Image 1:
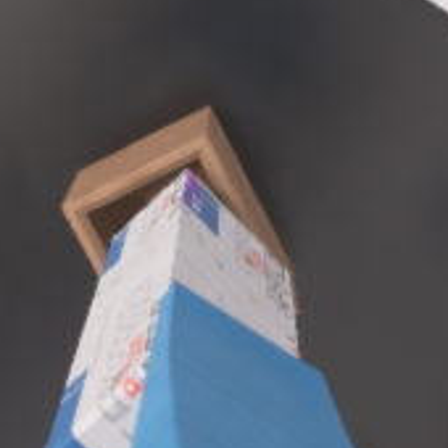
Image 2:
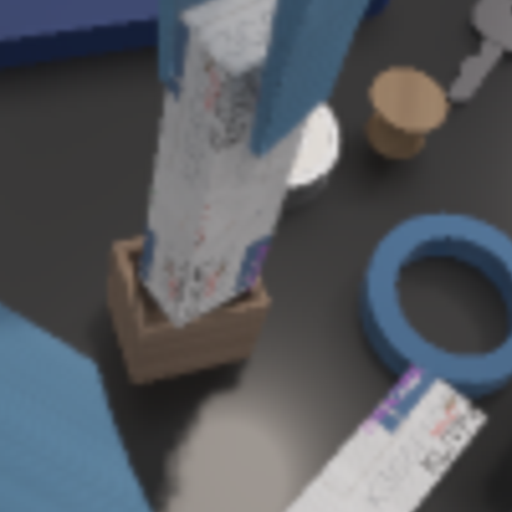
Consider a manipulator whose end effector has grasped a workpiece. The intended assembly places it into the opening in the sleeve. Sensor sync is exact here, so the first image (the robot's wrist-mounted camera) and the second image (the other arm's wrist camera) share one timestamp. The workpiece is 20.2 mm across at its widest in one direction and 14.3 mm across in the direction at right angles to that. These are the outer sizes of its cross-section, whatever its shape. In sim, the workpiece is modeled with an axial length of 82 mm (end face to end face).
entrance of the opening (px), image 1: (180, 261)
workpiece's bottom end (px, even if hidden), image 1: (201, 254)
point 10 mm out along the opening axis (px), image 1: (178, 280)
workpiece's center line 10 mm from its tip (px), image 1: (199, 272)
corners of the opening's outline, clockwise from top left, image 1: (84, 215), (198, 158), (275, 306), (163, 360)
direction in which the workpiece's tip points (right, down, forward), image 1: [0.02, -0.27, 0.96]
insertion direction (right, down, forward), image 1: [0.02, -0.27, 0.96]
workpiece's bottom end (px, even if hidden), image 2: (197, 281)
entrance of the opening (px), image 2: (191, 273)
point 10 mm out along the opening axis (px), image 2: (196, 249)
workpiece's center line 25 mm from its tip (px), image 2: (212, 218)
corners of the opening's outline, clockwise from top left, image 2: (126, 249), (229, 227), (256, 296), (149, 321)
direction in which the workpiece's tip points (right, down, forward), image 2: [-0.01, 0.50, 0.86]
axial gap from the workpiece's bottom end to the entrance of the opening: 1.9 mm
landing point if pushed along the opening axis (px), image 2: (196, 286)
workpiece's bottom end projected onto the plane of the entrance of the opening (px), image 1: (201, 250)

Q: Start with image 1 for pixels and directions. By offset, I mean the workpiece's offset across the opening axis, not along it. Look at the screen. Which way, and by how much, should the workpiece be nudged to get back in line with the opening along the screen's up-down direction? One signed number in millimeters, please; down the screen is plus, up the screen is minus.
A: +1.6 mm

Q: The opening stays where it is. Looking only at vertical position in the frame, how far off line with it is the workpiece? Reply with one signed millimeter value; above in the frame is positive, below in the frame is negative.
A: +1.6 mm

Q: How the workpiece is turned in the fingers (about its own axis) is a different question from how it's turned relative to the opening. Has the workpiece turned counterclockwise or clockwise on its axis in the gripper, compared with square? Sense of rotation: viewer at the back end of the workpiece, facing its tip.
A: clockwise

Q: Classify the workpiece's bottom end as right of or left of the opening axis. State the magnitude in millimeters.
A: 2.9 mm right

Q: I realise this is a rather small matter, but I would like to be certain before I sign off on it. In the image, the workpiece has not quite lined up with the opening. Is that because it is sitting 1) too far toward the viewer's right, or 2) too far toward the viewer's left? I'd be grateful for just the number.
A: 1

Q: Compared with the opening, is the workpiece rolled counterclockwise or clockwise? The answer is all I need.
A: counterclockwise

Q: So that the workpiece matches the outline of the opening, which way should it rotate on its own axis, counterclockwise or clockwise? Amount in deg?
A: 17° clockwise
